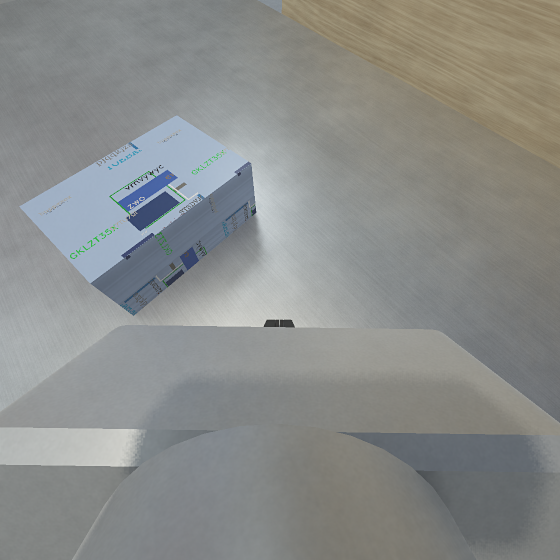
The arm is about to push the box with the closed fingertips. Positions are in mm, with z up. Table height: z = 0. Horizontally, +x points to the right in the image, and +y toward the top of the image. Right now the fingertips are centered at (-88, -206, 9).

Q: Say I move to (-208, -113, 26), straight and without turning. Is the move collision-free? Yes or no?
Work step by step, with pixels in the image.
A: Path of the gripper's tip: (279, 325) to (100, 184)
Height above the table: 9 mm to 26 mm
After 67 mm, a finger hits the box at (181, 252).
Answer: No
